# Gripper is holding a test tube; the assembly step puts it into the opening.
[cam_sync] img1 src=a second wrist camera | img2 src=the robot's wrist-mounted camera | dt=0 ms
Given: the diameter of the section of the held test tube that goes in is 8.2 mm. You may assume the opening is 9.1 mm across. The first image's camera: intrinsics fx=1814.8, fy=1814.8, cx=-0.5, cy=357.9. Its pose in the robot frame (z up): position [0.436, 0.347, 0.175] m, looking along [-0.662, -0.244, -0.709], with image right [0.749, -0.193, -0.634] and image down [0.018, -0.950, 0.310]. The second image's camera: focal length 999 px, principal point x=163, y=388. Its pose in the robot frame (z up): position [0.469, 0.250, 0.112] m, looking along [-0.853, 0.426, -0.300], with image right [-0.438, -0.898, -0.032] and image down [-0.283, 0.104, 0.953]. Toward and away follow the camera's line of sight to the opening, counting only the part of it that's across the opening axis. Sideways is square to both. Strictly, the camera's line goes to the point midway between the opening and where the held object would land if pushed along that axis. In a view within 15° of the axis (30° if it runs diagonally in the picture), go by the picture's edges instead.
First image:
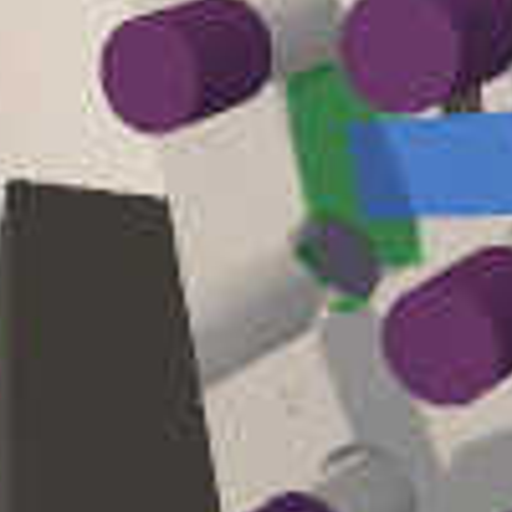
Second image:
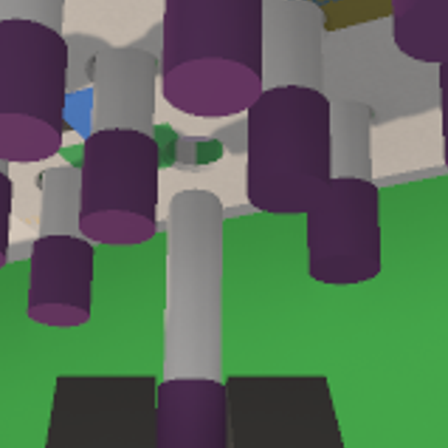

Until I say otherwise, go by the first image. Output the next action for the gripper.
It's lined up and straight, so push it straight in.
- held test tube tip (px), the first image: x=285, y=292
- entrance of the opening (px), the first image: x=331, y=268
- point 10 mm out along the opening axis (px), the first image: x=274, y=299
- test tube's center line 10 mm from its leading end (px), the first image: x=224, y=325
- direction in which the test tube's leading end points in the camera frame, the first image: [0.63, -0.32, 0.71]
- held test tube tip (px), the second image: x=195, y=201
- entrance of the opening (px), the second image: x=195, y=154
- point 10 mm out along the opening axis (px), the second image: x=194, y=213
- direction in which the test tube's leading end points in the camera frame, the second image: [0.03, -0.95, 0.30]
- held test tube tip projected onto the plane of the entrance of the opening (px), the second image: x=196, y=155
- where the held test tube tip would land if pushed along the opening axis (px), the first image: x=328, y=269
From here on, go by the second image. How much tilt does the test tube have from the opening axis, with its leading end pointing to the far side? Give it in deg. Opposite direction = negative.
0
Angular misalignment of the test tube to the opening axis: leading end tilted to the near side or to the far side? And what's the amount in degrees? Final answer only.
0 degrees
